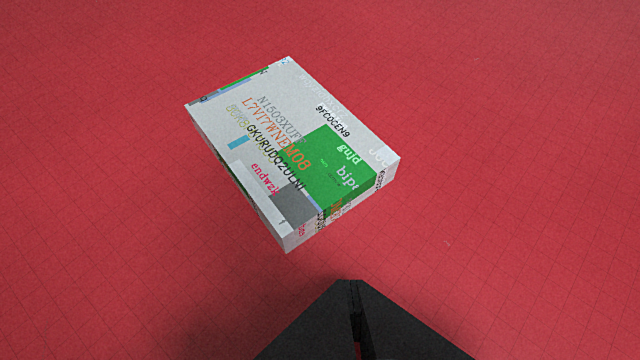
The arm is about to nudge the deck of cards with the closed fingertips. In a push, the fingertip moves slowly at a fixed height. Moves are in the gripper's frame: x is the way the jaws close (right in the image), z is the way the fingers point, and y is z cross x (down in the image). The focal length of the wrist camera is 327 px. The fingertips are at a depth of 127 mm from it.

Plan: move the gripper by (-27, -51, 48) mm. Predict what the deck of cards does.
It slides along with almost no turn.
